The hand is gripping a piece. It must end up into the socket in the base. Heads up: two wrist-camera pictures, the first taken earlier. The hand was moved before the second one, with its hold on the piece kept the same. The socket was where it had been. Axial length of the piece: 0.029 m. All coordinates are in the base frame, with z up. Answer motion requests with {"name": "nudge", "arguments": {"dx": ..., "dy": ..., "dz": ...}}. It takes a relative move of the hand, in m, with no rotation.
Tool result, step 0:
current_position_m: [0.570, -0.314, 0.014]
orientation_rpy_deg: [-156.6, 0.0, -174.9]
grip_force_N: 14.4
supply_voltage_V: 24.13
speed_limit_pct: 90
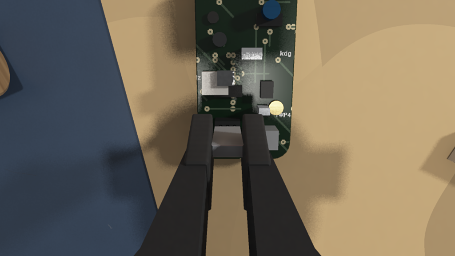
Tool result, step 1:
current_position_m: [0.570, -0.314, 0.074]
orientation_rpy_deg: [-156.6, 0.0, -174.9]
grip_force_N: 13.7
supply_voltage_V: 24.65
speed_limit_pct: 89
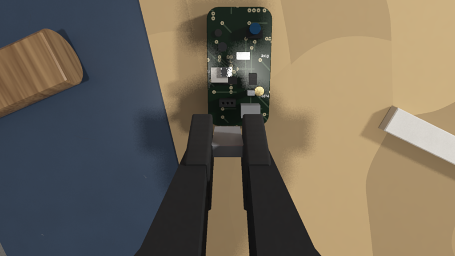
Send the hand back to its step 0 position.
{"name": "nudge", "arguments": {"dx": 0.000, "dy": 0.000, "dz": -0.060}}

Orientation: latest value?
[-156.6, 0.0, -174.9]
